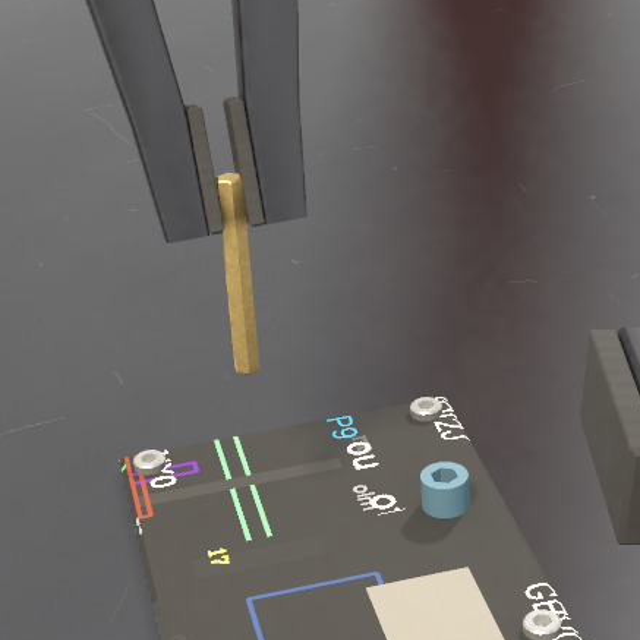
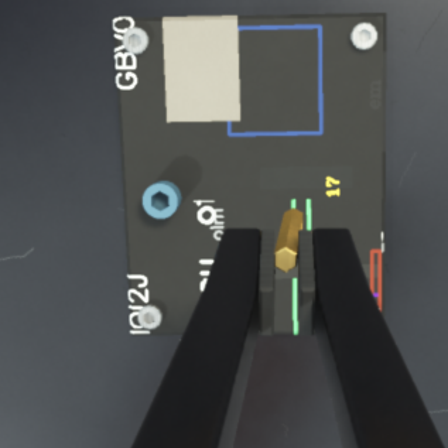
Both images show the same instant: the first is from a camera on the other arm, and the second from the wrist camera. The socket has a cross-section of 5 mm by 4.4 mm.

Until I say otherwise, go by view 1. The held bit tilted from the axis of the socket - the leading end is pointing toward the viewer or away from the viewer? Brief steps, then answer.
If it were straight, the held bit would be seen about 59° from end-on
It's seen about 63° from end-on
Its tail end leans 63 - 59 = 4° away from the viewer, so its leading end points toward the viewer
=> toward

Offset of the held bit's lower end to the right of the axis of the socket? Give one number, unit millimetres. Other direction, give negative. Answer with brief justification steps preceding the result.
Leading end at (247, 369), socket at (444, 475)
Gap along the axis ≈ 29.2 mm
Pushed straight in, it lands at (264, 510)
Its miss has a component of 182.1 px to the left
Scale that way ≈ 5.64 px/mm
Offset = 182.1 / 5.64 = 32.3 mm
=> -32.3

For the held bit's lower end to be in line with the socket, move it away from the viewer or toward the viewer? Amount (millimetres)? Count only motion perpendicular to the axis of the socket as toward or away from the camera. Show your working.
View 1: leading end at (247, 369), socket at (444, 475)
View 2: leading end at (293, 217), socket at (160, 201)
Let g be the gap along the axis, d the offset away from view 1's camera, and s the offset to the right in view 1
s ≈ -32.3 mm
In view 1 it looks 19.3 mm out along the axis: 0.82 g + 0.57 d + 0.04 s = 19.3
In view 2 it looks 19.9 mm across the axis (down is positive): 0.67 d - 0.74 s = 19.9
Solving: g = 29.3 mm, d = -6.0 mm
=> 6.0 mm away

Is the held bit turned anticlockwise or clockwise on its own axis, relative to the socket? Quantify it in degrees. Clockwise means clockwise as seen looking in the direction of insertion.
1 degree clockwise

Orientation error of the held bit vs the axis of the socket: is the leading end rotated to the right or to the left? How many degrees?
1 degree left
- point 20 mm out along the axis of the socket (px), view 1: (439, 380)
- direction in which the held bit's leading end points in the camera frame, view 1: [0.08, 0.88, 0.47]
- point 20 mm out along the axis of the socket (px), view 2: (145, 213)
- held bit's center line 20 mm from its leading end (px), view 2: (289, 240)
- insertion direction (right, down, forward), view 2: [0.02, -0.20, 0.98]
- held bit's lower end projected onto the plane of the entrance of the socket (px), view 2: (295, 199)

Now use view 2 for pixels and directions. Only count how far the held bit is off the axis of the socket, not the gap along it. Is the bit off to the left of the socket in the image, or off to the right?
It's off to the right.

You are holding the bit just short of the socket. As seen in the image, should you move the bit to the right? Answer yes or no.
No
